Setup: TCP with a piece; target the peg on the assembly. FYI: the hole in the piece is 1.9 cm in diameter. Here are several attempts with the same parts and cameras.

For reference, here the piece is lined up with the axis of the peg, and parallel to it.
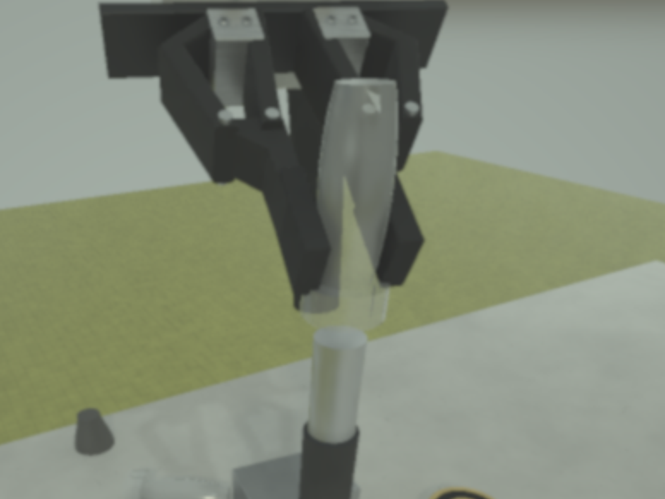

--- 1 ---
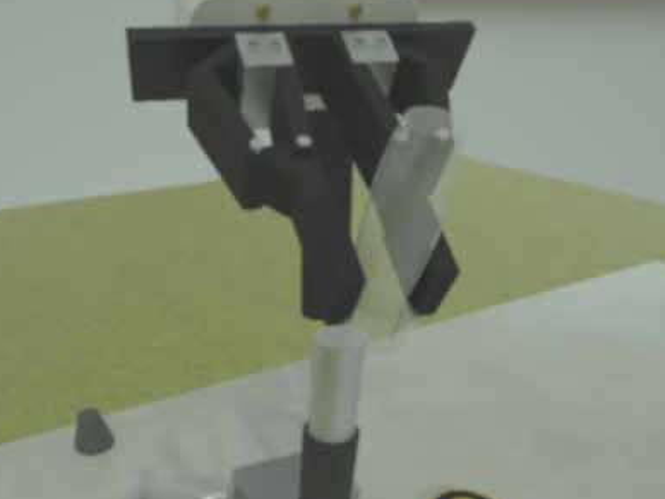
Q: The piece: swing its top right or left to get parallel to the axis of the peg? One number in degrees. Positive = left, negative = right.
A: 9

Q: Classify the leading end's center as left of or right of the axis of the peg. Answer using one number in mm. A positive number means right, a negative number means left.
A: 8.1

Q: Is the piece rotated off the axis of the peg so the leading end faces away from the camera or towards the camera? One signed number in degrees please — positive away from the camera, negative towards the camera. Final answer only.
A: 15

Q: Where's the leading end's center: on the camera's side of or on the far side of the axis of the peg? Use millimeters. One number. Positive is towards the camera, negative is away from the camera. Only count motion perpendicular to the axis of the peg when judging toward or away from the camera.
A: 1.4

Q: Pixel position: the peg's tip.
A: [340, 337]

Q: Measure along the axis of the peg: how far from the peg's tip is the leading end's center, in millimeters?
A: 4.9 mm

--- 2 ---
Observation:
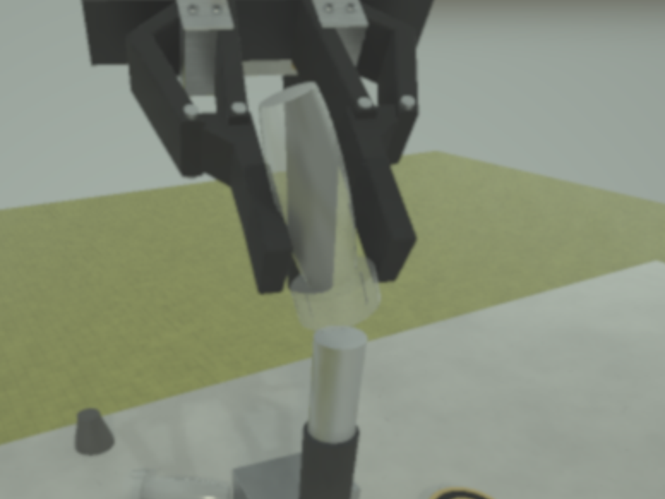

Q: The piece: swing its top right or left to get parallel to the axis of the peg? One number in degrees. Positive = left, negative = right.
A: -17

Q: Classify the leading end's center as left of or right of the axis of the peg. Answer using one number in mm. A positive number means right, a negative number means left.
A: -1.3

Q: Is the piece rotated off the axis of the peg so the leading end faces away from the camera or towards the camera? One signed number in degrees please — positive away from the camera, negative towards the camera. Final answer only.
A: 7

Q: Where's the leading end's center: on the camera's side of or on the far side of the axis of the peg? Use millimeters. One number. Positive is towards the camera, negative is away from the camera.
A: -3.4

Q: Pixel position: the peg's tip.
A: [340, 337]

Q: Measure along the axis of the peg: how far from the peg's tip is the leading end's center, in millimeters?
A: 8.9 mm

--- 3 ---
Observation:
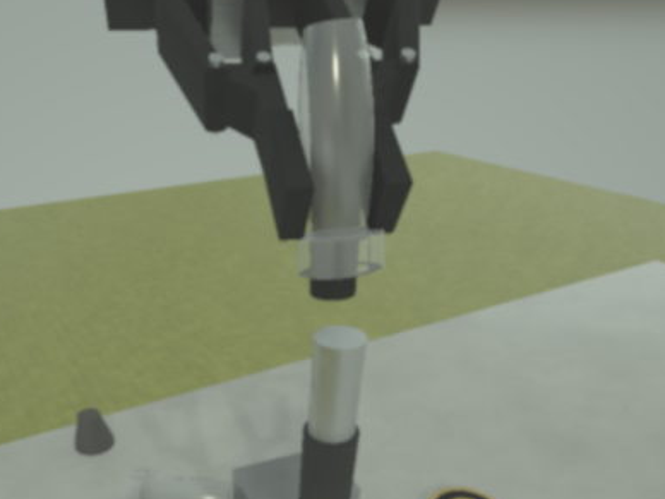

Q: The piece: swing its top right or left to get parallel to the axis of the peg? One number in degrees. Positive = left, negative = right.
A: -7

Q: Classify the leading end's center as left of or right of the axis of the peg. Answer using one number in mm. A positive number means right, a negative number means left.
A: -2.1

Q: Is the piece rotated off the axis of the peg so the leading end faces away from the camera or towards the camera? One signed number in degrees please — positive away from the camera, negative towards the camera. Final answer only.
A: -9

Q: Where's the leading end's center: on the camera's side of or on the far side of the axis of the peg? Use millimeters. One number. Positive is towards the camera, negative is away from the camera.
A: -5.3

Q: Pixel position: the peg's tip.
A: [340, 337]

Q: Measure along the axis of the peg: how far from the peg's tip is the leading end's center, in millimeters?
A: 21.0 mm

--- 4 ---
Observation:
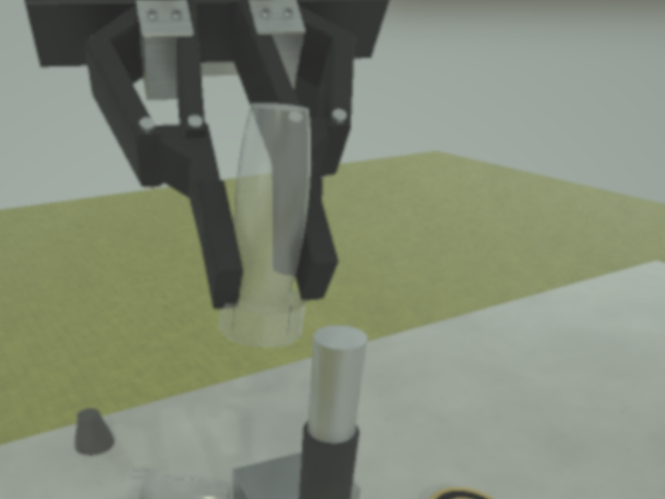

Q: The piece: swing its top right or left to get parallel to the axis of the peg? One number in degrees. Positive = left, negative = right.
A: 4

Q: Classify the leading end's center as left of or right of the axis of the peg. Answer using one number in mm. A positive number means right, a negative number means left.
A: -27.3

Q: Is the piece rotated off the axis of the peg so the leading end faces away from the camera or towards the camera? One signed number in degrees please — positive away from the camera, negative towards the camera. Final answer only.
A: -2

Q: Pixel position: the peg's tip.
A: [340, 337]

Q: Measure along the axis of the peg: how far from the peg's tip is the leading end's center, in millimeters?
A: 2.8 mm

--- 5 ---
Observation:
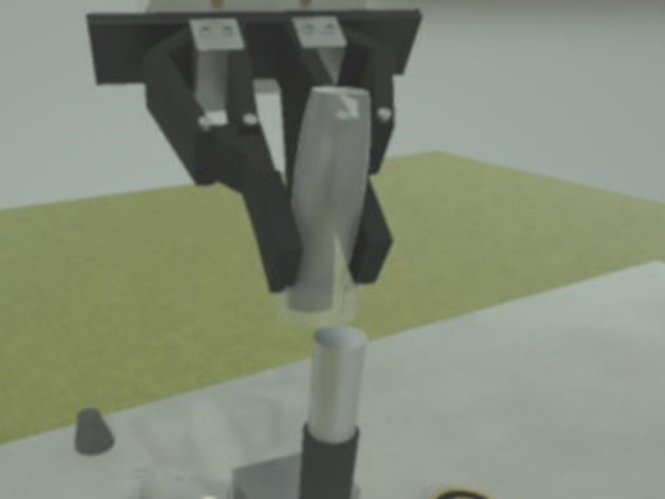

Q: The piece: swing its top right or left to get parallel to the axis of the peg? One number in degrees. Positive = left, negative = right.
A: 3

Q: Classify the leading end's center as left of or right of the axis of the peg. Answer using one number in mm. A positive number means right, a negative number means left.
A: -9.5

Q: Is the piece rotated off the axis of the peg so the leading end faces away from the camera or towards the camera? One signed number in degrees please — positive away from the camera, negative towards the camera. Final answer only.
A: 0

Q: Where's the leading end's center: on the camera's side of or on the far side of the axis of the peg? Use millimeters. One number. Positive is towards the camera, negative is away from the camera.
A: -8.1

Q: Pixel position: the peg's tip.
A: [340, 337]

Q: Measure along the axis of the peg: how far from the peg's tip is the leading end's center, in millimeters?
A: 5.6 mm

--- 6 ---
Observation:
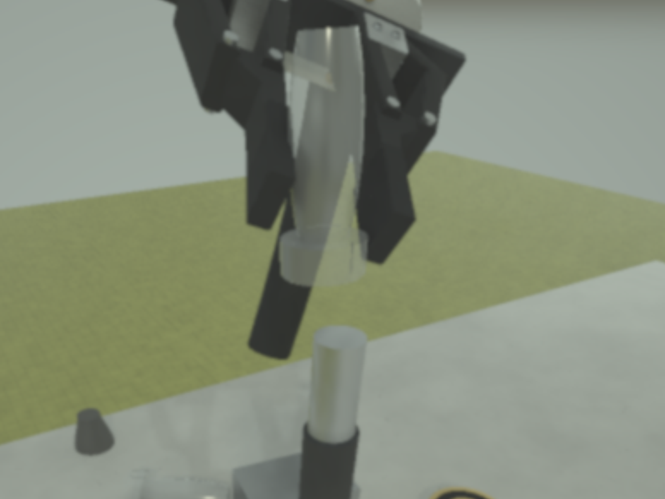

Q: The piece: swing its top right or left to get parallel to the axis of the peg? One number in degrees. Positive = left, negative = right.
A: -3

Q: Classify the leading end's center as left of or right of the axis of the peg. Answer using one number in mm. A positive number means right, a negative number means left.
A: -7.7

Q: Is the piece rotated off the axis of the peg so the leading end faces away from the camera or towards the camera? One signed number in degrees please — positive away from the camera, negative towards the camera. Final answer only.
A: -1

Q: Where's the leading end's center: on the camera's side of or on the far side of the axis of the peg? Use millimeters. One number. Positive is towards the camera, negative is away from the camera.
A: -7.6

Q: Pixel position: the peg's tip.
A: [340, 337]

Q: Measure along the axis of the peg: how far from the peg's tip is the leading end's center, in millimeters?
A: 19.3 mm

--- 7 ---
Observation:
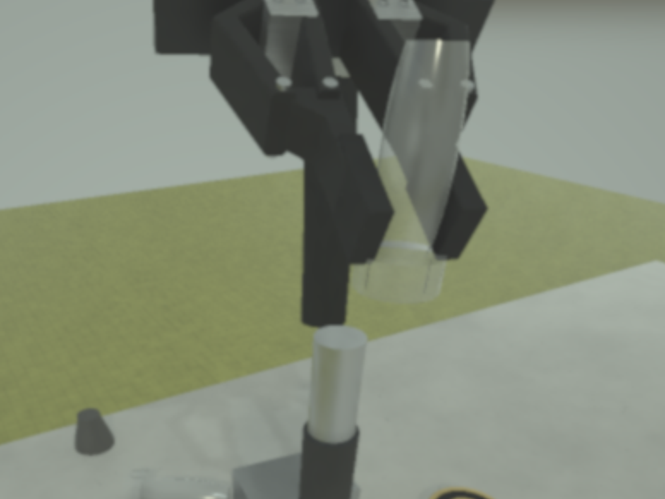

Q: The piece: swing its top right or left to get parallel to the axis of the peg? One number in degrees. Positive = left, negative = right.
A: 1

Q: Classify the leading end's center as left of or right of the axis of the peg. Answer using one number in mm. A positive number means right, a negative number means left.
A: 15.8

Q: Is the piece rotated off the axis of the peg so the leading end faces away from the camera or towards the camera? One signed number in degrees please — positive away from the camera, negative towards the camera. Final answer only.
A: -3

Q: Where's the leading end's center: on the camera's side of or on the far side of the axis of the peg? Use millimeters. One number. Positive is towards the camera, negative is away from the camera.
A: -4.3

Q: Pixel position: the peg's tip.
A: [340, 337]

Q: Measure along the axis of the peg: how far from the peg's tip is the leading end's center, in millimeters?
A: 16.5 mm
